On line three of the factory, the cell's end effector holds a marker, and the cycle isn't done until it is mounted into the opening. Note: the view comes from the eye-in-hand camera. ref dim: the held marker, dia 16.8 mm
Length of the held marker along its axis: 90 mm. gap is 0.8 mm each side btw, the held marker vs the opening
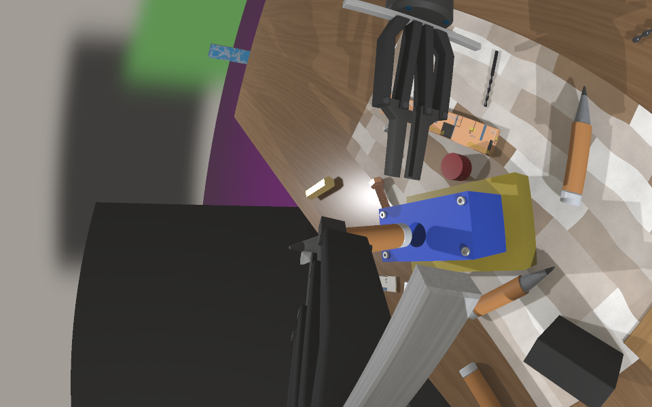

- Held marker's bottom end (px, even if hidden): (403, 235)
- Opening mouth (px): (416, 234)
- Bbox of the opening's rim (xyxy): [406, 222, 425, 247]
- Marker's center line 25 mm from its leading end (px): (378, 238)
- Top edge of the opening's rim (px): (415, 222)
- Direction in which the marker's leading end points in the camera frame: [0.81, -0.01, 0.59]
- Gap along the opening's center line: 13.0 mm
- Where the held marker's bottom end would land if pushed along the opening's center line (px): (415, 234)
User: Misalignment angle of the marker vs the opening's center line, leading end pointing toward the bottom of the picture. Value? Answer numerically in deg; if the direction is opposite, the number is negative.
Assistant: -2
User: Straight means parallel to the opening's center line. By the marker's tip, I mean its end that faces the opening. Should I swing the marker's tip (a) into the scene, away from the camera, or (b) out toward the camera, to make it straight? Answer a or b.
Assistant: b
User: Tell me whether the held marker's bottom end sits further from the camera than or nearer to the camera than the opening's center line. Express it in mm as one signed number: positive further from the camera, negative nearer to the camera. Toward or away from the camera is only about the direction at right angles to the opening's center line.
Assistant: +0.7
